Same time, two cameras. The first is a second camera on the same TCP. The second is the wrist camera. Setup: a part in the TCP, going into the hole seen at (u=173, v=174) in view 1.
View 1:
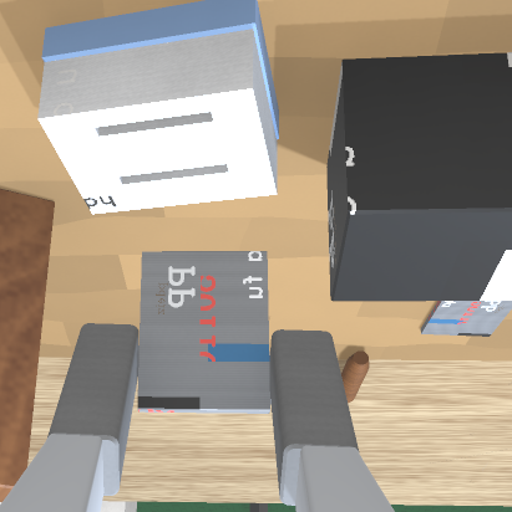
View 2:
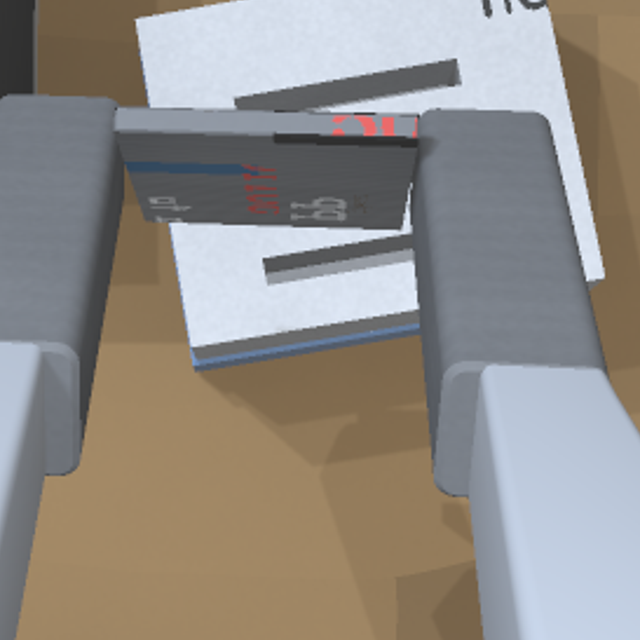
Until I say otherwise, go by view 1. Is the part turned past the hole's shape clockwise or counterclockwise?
clockwise

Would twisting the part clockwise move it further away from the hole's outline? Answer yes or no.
Yes

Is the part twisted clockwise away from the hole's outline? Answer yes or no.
Yes

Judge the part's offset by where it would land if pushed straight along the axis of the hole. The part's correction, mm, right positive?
-7.1 mm

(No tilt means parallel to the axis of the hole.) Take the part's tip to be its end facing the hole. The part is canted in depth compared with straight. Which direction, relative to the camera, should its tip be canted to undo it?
Away from the camera

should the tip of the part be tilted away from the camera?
yes

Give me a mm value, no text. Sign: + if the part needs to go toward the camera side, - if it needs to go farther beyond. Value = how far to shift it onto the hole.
-19.7

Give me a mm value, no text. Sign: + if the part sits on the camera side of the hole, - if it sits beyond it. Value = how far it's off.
19.7

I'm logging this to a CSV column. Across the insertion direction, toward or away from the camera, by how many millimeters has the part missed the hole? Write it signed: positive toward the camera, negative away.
19.7
